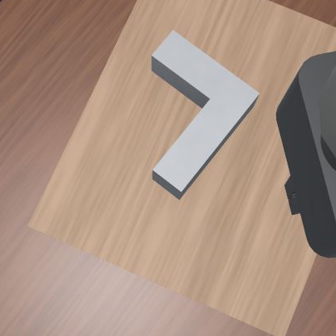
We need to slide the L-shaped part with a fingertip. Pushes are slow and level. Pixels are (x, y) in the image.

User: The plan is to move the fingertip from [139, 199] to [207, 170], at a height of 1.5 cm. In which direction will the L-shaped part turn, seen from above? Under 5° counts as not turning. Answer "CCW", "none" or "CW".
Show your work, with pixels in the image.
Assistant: In the image, it goes mostly right.
The center of mass is at [199, 112].
The push's line passes below the center of mass.
Pushing right, below the center of mass, turns it counterclockwise.
Answer: CCW
